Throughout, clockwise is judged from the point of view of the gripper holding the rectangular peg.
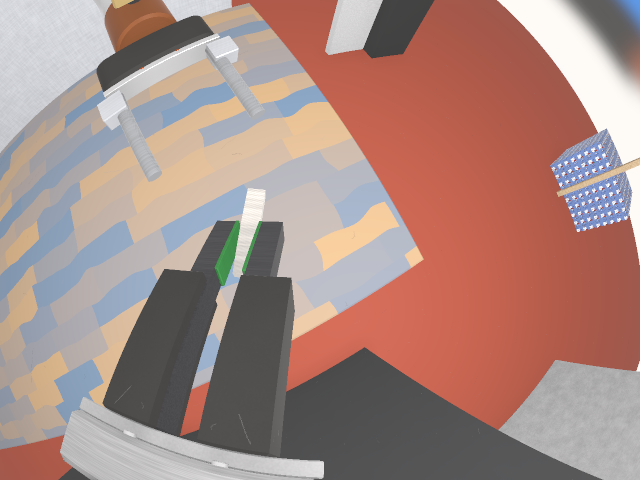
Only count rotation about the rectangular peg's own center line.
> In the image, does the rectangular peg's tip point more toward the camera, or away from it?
Away

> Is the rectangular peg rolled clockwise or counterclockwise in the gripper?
Clockwise
